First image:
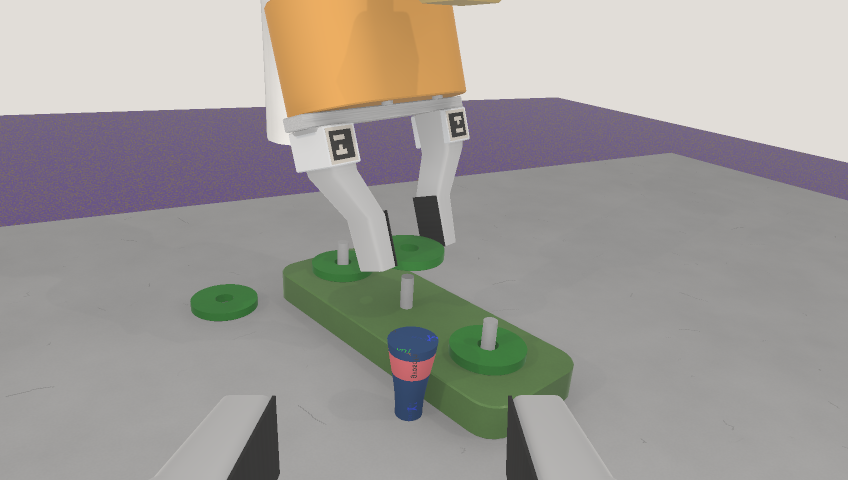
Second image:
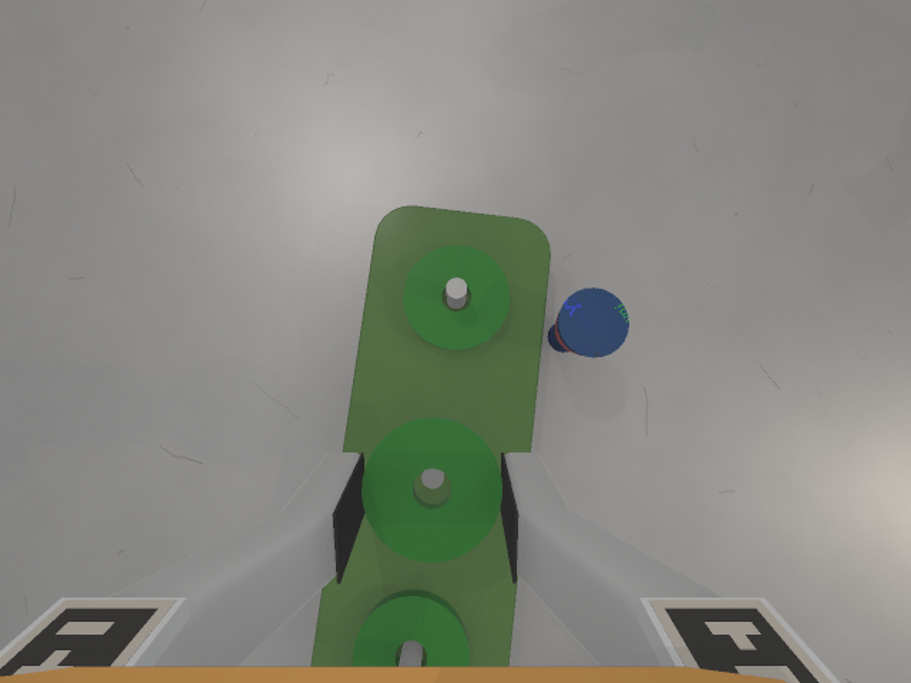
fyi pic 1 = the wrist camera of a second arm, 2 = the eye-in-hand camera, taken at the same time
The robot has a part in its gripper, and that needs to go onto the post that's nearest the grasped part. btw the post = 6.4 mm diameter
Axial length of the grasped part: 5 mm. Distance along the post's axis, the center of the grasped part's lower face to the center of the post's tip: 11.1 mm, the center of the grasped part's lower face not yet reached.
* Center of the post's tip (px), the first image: (407, 276)
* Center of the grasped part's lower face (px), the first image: (408, 256)
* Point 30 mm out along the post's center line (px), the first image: (411, 219)
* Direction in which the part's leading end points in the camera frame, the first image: [-0.06, 0.93, 0.37]
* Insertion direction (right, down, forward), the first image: [-0.06, 0.93, 0.37]
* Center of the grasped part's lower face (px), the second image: (433, 484)
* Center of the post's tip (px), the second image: (432, 477)
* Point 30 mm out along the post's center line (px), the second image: (425, 506)
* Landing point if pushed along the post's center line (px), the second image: (435, 475)
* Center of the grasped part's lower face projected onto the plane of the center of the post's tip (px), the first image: (407, 277)

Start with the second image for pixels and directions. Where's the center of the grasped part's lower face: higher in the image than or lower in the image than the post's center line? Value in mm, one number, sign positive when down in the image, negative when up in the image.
-0.4

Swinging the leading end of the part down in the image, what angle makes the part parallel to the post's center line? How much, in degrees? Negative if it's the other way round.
0
